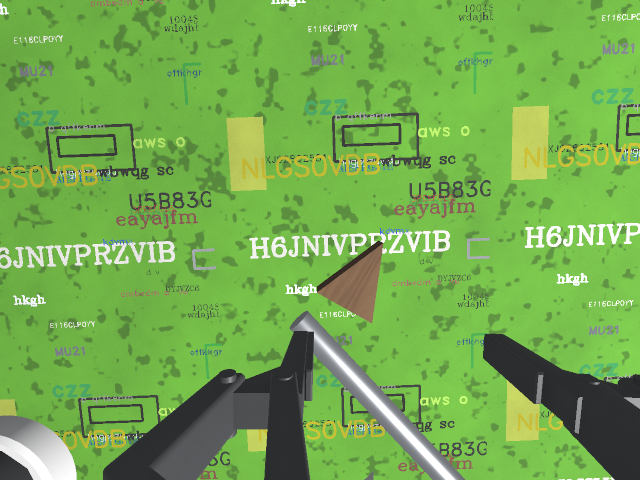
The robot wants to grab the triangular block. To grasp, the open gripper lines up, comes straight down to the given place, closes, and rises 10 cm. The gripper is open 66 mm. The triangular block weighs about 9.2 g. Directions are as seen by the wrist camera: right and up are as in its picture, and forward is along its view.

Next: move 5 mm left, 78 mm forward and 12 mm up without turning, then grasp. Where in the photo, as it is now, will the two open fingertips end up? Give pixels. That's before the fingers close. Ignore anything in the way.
(308, 284) and (410, 286)

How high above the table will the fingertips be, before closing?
10 mm

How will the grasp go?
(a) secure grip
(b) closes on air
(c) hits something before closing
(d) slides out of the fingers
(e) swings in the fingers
a
